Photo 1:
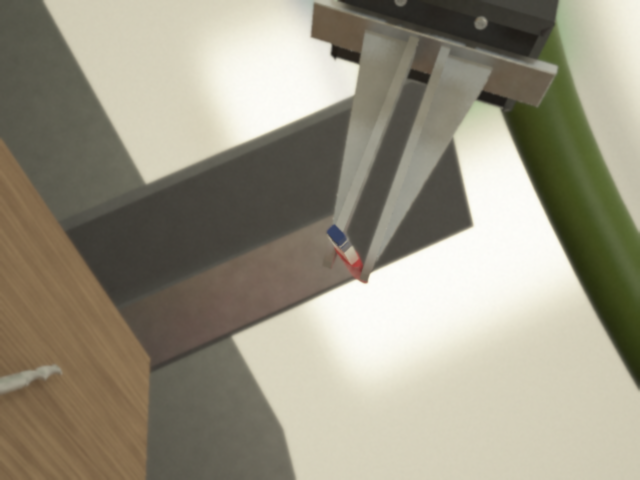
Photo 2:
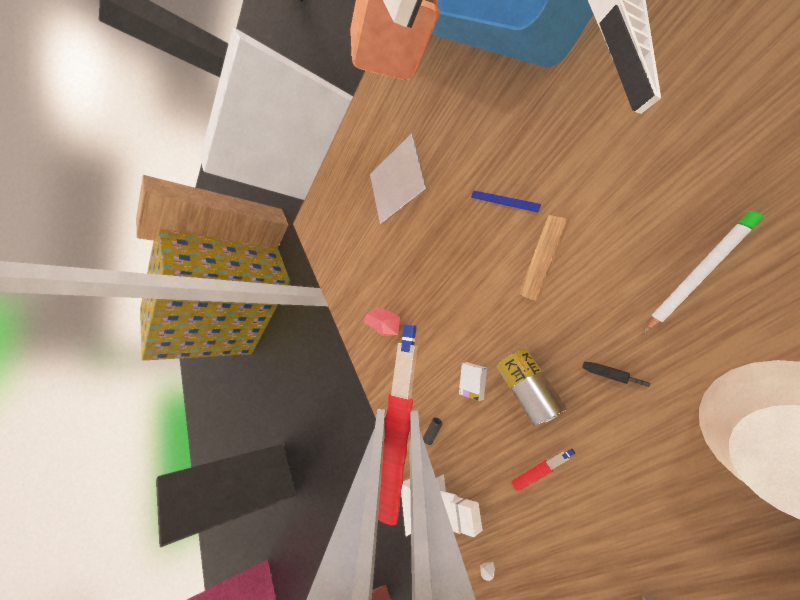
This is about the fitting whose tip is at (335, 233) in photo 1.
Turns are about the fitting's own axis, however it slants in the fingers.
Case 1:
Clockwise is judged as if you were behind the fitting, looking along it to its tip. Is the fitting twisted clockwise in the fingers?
no
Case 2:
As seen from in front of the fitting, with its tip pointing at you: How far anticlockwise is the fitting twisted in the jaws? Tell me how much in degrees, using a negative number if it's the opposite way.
-28.3
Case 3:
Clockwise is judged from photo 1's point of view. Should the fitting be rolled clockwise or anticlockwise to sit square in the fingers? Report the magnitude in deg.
28.3 degrees anticlockwise
